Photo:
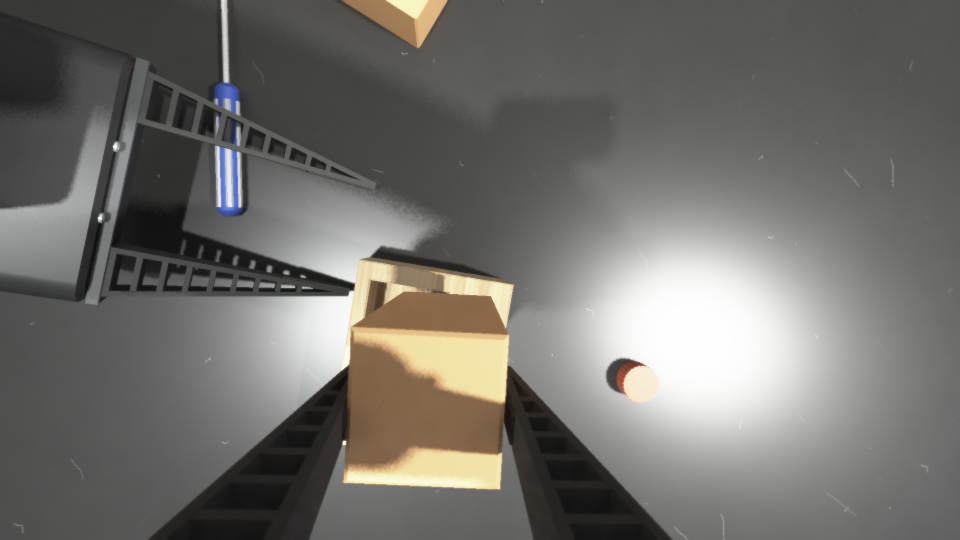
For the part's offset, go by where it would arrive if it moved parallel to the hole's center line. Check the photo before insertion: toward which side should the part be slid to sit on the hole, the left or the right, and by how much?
The left, 22.1 mm

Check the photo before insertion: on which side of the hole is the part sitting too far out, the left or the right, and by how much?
The right, 22.1 mm

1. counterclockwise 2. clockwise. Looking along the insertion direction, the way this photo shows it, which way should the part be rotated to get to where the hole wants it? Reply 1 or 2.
2

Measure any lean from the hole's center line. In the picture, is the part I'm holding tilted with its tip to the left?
No

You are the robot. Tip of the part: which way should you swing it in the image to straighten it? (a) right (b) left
b

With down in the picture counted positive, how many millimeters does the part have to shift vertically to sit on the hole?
-0.9 mm

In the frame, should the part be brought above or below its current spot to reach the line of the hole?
Above

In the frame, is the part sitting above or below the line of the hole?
Below
